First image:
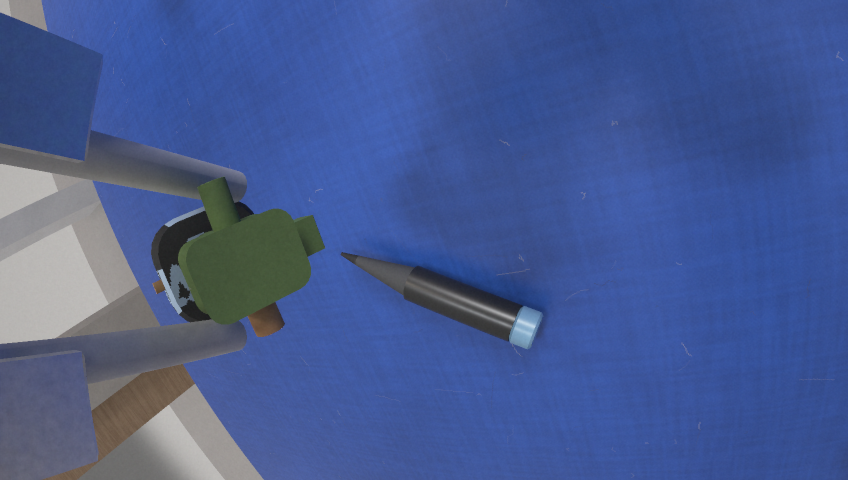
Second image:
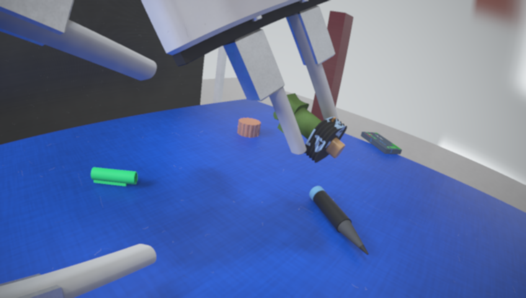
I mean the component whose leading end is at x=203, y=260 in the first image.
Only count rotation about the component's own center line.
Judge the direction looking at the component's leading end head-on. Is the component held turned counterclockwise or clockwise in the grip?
clockwise
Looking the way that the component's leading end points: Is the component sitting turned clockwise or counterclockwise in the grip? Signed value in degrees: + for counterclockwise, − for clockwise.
24
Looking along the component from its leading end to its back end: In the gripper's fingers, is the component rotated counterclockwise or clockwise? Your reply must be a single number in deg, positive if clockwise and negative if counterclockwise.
24
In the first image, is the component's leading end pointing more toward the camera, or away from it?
away
